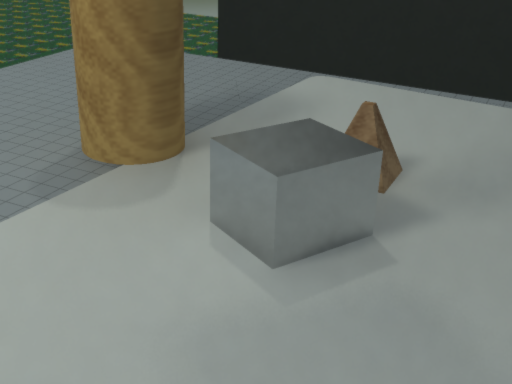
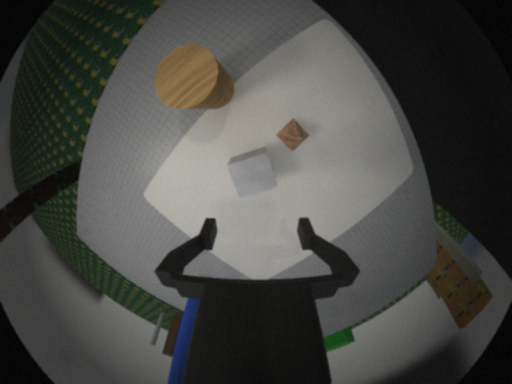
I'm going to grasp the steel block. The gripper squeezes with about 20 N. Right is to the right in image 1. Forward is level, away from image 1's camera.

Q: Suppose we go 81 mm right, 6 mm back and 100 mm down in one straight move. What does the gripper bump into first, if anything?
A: Nothing
